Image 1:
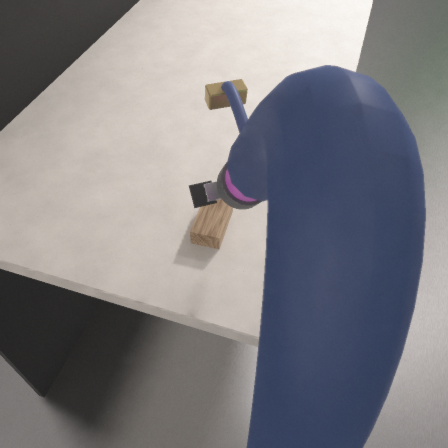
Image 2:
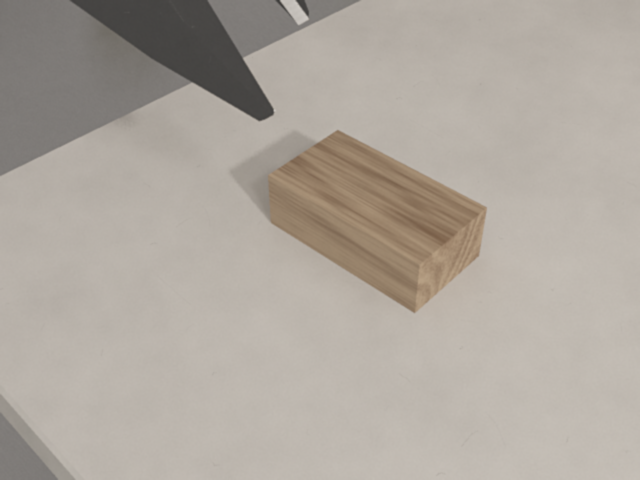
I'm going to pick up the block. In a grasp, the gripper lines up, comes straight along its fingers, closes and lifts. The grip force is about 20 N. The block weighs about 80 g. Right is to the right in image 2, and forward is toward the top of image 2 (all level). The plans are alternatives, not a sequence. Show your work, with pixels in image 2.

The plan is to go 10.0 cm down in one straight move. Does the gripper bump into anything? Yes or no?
Path of the gripper's tip: (288, 64) to (295, 249)
Height above the table: 10.2 cm to 0.1 cm
After 7.0 cm, a finger hits the block at (302, 156).
Answer: Yes

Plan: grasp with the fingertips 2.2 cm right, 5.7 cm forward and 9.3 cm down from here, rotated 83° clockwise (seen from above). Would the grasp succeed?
Open fingertips: (272, 161) and (405, 164)
Their height above the table: 0.9 cm
Way in: clear.
The fingers overlap it by 0.2 cm from their tips.
They only catch its edge, so the first finger pushes it aside.
Answer: No.

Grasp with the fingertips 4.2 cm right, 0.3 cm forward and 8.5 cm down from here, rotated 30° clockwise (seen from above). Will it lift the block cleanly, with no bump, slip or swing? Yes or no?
Open fingertips: (339, 260) and (426, 183)
Their height above the table: 1.6 cm
Way in: clear.
The fingers overlap it by 1.9 cm from their tips.
Width at the pads: 4.9 cm
Once gripped, the pads press on it head-on.
Weight: about 80 g
Center of mass: (373, 215)
The pads can hold that.
Answer: Yes

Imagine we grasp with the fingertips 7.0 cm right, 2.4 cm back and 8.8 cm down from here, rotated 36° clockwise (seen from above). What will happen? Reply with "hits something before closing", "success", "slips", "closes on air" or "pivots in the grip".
Open fingertips: (399, 305) and (497, 228)
Their height above the table: 1.4 cm
Way in: clear.
The fingers overlap it by 2.2 cm from their tips.
Width at the pads: 4.9 cm
Once gripped, the pads press on it head-on.
Weight: about 80 g
Center of mass: (373, 215)
The pads can hold that.
Answer: success

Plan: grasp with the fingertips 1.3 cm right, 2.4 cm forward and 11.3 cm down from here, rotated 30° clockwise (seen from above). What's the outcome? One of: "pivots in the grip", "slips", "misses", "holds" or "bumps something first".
Open fingertips: (277, 272) and (363, 200)
Their height above the table: -1.1 cm
Way in: a finger hits the table at (348, 175).
Answer: bumps something first

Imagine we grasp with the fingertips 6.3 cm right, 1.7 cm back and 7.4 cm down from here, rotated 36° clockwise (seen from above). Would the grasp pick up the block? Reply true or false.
Open fingertips: (383, 271) and (483, 196)
Their height above the table: 2.7 cm
Way in: clear.
The fingers overlap it by 0.5 cm from their tips.
Width at the pads: 4.9 cm
Once gripped, the pads press on it head-on.
Weight: about 80 g
Center of mass: (373, 215)
The pads can hold that.
Answer: true
